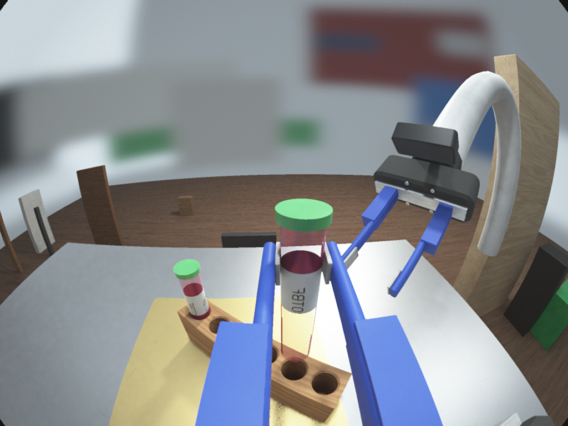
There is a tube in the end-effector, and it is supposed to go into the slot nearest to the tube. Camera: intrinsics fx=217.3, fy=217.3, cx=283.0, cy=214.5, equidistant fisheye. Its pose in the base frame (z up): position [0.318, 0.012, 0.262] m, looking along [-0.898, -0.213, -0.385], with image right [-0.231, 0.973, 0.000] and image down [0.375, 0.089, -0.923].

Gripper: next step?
It's lined up and straight, so push it straight in.

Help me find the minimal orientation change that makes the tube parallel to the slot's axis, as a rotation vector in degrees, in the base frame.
[0, 0, 0]

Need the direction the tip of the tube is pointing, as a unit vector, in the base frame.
[0.01, 0.00, -1.00]

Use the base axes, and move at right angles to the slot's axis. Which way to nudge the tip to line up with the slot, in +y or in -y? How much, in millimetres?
-y, 0.1 mm

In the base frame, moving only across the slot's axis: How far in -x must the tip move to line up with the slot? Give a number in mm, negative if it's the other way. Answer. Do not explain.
0.0

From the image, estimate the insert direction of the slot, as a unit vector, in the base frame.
[0.00, 0.00, -1.00]
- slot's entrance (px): (293, 368)
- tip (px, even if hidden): (295, 350)
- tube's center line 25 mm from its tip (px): (296, 333)
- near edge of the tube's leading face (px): (294, 361)
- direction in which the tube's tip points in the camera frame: [0.00, 0.92, 0.38]
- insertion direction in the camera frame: [0.00, 0.92, 0.39]
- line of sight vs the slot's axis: 27 degrees
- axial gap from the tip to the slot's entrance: 36.2 mm
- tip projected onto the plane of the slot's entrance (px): (293, 368)
